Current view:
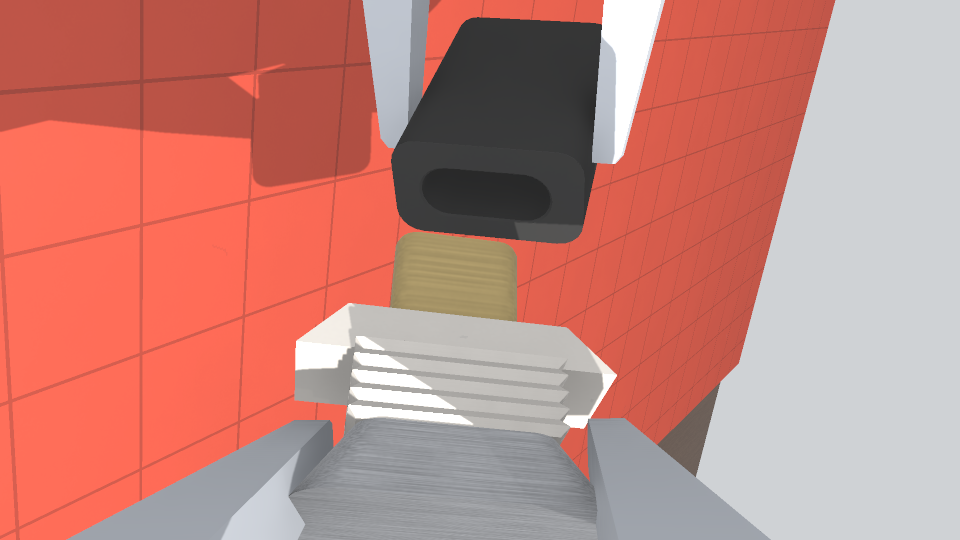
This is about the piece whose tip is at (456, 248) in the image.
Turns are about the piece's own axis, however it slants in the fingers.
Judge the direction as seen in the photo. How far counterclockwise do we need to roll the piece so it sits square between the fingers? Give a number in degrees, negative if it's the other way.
13.5

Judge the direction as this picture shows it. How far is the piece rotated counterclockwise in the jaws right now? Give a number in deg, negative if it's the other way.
-13.5

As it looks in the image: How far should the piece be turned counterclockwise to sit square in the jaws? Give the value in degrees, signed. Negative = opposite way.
13.5

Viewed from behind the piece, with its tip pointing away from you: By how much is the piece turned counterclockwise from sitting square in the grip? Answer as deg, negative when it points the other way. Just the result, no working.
-13.5

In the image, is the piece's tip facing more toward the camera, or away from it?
Away
